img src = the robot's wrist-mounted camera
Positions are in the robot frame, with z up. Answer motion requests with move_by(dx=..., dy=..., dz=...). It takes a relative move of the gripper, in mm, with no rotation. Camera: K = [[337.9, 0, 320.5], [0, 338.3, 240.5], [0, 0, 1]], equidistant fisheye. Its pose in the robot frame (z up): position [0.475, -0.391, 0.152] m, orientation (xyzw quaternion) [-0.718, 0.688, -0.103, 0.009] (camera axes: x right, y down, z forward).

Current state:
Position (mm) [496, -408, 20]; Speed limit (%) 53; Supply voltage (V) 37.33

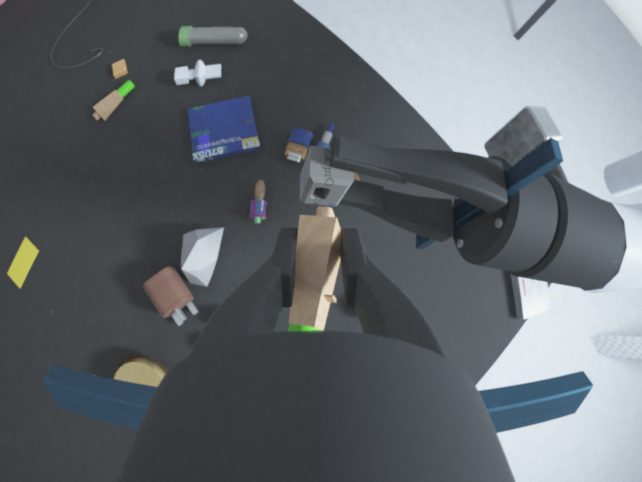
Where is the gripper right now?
[496, -408, 20]

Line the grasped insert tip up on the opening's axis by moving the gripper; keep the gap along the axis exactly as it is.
move_by(dx=-2, dy=1, dz=-10)
